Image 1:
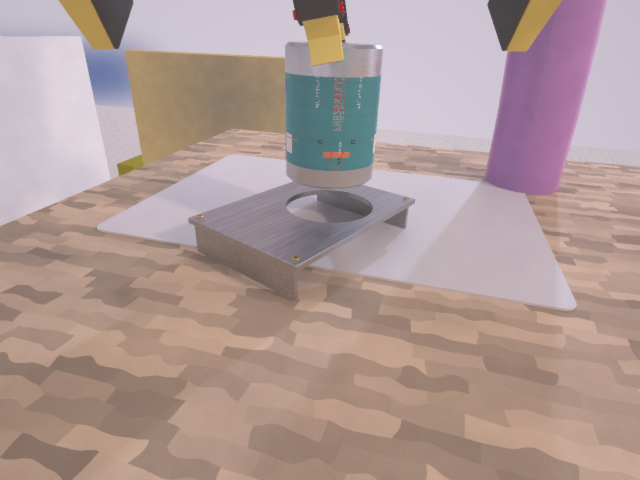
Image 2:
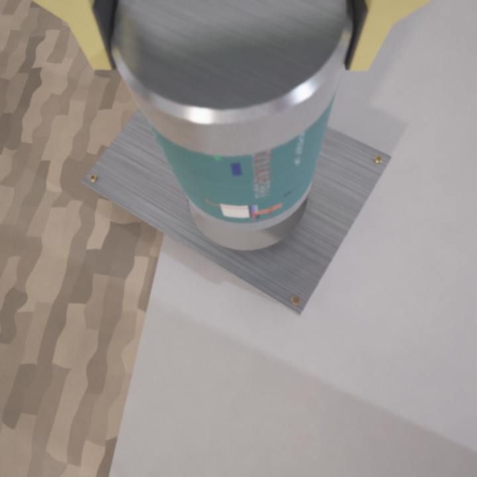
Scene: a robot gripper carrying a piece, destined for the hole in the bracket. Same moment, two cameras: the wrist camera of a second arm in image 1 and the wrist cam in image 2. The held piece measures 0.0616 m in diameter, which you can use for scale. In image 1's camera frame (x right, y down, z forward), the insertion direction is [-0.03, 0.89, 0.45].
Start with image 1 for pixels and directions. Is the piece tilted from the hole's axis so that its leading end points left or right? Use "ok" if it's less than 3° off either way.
ok
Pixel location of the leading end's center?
(328, 175)
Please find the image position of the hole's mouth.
(329, 204)
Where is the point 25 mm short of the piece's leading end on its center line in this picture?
(330, 140)
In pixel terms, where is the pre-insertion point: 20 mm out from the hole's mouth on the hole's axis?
(330, 178)
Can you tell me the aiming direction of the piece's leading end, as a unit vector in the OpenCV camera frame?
[-0.03, 0.89, 0.45]
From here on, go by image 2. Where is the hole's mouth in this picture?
(246, 191)
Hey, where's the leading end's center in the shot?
(246, 170)
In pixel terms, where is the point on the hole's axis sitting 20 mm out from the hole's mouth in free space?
(244, 174)
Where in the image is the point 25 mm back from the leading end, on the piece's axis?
(243, 141)
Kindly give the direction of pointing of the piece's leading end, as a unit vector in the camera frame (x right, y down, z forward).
[0.08, 0.28, 0.96]
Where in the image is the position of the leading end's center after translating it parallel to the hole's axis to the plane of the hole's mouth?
(249, 189)
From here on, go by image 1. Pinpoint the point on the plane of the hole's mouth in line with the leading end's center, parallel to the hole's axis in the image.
(327, 204)
